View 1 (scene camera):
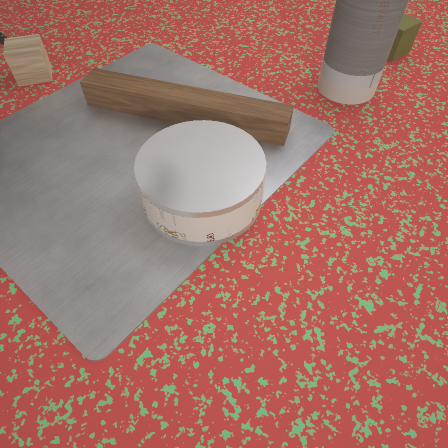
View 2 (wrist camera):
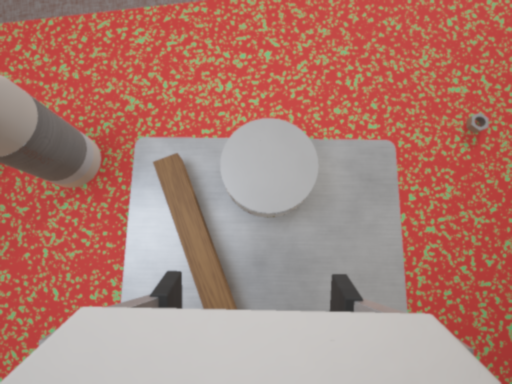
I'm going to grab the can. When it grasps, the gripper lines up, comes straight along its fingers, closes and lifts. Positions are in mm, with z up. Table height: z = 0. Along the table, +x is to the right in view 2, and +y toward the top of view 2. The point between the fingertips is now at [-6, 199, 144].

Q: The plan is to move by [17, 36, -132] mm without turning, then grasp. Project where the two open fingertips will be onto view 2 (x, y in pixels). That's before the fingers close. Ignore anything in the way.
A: [235, 238] and [316, 240]

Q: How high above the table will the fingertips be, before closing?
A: 13 mm

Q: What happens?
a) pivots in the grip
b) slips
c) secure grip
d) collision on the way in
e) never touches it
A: e

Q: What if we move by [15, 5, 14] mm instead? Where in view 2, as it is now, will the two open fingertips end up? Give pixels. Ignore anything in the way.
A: [209, 286] and [369, 289]

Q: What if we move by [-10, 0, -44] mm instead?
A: [181, 288] and [298, 290]

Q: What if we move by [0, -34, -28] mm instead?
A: [190, 354] and [322, 357]

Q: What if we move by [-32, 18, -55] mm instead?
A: [153, 258] and [262, 260]

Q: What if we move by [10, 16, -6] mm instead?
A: [206, 262] and [346, 265]

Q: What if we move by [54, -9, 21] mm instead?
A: [300, 322] and [471, 326]

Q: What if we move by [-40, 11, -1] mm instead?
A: [103, 272] and [247, 275]
